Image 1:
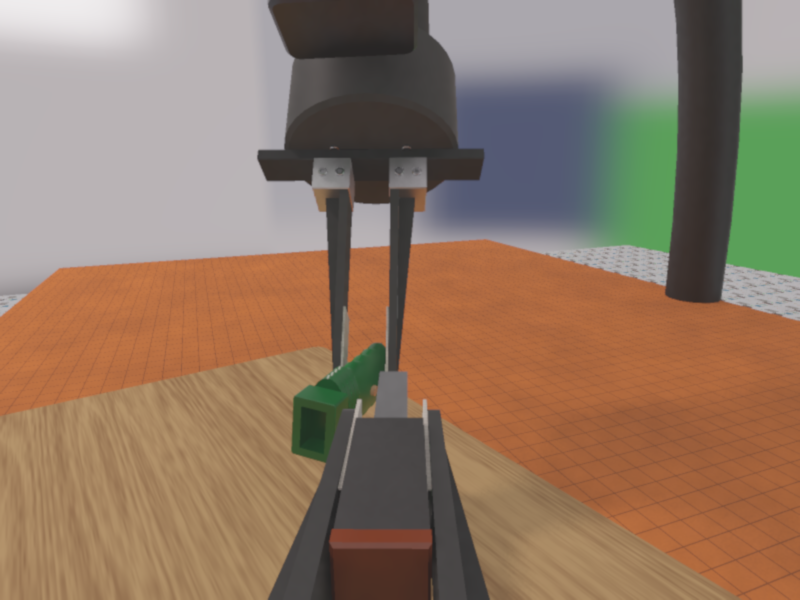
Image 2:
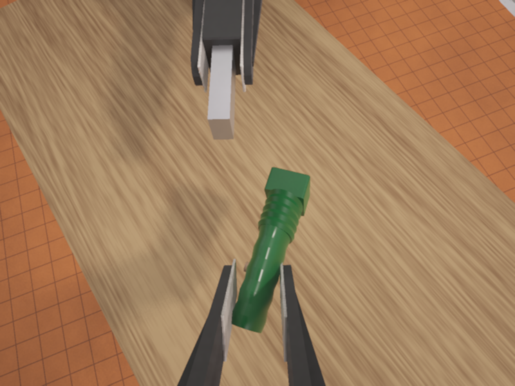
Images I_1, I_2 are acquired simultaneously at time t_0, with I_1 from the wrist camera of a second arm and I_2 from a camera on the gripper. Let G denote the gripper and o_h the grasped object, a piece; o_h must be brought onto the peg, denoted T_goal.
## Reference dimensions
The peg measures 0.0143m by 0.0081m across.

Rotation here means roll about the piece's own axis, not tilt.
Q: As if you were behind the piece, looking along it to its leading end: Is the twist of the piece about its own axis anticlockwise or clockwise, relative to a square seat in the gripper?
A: Anticlockwise
